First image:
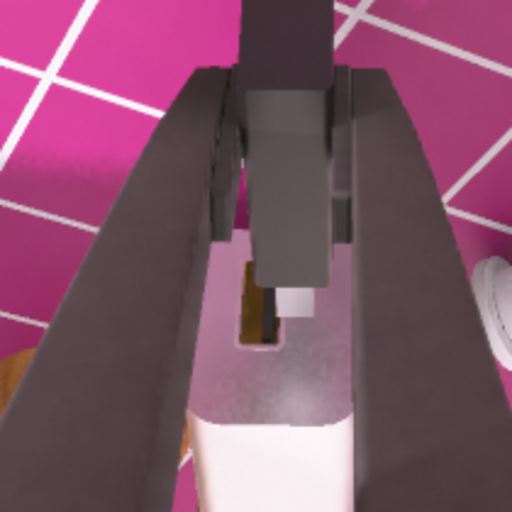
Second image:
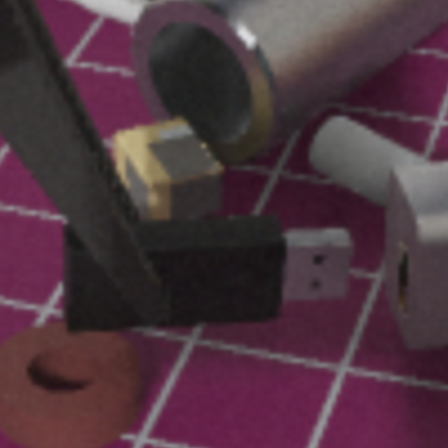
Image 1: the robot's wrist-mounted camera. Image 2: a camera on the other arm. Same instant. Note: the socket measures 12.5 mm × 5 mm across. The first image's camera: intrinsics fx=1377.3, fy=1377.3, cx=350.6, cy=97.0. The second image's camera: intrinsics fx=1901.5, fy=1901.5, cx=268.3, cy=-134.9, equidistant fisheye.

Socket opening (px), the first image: x=261, y=302
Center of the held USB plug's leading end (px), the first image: x=296, y=274
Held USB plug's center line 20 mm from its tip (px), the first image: x=293, y=184
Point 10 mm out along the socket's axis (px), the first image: x=259, y=258
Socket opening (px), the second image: x=403, y=279
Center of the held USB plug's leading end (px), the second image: x=346, y=262
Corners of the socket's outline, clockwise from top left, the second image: x=401, y=242, x=408, y=259, x=404, y=316, x=397, y=299
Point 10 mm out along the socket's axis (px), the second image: x=346, y=286
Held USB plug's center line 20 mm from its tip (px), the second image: x=232, y=270
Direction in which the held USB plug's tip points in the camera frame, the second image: [0.98, -0.02, 0.22]
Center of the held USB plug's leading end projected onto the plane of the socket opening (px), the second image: x=396, y=256
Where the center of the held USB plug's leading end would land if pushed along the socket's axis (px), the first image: x=297, y=313
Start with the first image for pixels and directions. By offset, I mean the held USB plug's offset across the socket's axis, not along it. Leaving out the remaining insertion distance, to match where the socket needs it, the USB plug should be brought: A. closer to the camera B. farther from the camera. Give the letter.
B
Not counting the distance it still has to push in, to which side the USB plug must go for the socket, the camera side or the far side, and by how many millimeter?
To the far side, 1.8 mm.
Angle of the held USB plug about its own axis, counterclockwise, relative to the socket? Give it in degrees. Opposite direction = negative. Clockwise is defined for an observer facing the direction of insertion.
0.1
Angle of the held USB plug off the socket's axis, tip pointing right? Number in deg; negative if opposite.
0.8
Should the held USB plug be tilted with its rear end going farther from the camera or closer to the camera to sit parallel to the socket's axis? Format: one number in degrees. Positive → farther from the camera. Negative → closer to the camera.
3.8
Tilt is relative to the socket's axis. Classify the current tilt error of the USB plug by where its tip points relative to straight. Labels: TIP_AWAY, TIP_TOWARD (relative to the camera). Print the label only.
TIP_AWAY
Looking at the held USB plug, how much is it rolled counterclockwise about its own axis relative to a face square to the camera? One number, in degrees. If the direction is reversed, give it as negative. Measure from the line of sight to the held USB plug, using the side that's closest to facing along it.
-3.3
